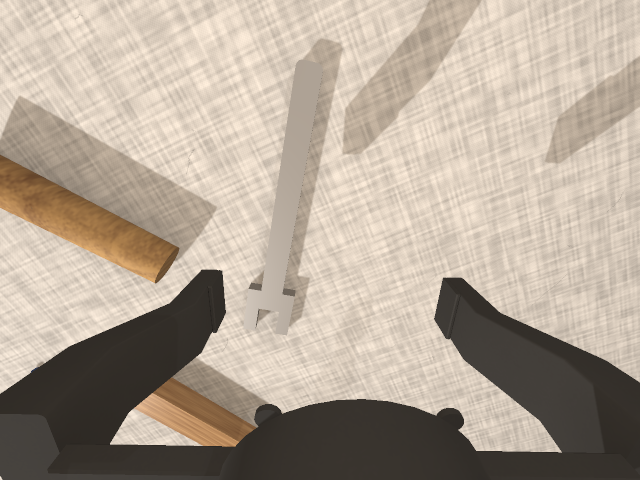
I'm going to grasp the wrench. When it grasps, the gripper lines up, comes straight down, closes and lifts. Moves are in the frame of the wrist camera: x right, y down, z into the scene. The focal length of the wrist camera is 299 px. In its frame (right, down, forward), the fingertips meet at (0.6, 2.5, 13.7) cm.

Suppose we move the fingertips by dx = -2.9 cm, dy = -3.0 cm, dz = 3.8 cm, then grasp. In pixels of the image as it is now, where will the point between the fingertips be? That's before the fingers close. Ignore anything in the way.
(279, 231)

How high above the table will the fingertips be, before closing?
0.7 cm

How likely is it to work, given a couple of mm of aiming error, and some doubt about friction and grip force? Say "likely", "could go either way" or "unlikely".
could go either way

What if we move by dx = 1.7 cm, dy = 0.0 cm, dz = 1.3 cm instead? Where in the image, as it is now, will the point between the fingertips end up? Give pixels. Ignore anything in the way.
(365, 290)

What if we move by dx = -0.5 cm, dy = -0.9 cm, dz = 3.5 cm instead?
(321, 267)

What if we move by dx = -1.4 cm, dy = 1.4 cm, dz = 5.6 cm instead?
(307, 301)

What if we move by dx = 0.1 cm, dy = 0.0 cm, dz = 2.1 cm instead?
(332, 288)
